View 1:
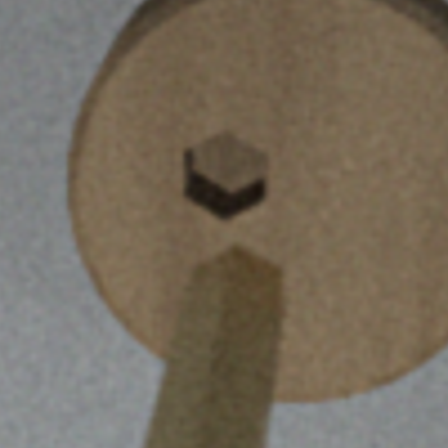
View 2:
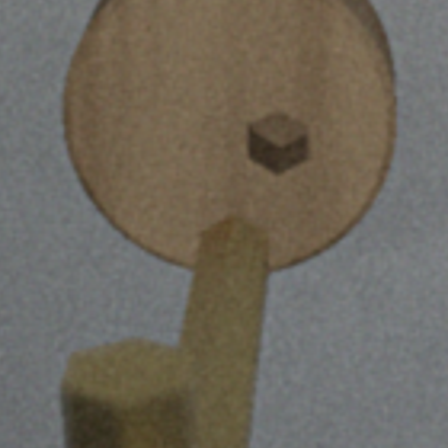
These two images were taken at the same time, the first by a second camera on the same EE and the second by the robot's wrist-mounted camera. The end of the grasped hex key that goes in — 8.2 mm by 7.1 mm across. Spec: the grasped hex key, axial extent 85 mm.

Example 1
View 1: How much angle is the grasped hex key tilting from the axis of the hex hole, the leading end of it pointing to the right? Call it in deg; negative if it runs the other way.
0
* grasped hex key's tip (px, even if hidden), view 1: (238, 291)
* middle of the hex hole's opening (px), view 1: (225, 175)
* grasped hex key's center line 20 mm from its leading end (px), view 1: (220, 379)
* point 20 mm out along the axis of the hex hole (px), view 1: (209, 239)
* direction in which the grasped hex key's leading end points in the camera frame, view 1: [0.00, -0.35, 0.94]
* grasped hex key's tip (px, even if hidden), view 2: (235, 247)
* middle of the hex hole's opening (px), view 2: (278, 142)
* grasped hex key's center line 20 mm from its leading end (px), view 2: (222, 331)
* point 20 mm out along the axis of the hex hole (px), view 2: (270, 204)
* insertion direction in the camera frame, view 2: [0.00, -0.49, 0.87]
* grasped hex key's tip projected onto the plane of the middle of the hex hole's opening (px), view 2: (252, 139)
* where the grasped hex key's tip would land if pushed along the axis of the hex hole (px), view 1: (260, 180)

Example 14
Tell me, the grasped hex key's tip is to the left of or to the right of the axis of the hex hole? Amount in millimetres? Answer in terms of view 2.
3.2 mm left

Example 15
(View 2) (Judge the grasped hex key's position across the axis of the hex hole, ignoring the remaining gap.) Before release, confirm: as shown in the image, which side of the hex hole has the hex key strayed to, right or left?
Left
